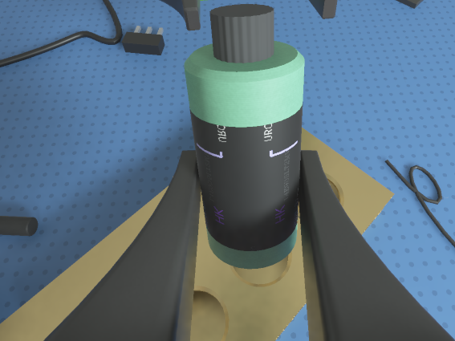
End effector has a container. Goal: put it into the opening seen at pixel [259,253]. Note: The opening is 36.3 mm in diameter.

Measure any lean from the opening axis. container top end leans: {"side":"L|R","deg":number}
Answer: {"side":"L","deg":2}
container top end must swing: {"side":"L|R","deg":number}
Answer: {"side":"R","deg":2}
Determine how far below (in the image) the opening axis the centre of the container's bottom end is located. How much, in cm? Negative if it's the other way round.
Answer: 1.86
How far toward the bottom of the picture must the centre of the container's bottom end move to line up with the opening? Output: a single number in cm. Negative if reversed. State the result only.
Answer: -1.86
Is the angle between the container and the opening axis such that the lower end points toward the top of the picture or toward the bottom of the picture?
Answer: down
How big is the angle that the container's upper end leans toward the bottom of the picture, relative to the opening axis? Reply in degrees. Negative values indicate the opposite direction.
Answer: -25
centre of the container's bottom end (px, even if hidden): [252, 236]
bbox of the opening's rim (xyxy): [230, 225, 288, 283]
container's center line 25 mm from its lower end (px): [250, 187]
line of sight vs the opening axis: 17°
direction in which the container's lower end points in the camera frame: [0.04, 0.85, 0.53]
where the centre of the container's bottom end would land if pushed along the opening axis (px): [251, 284]
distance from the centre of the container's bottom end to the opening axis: 1.93 cm
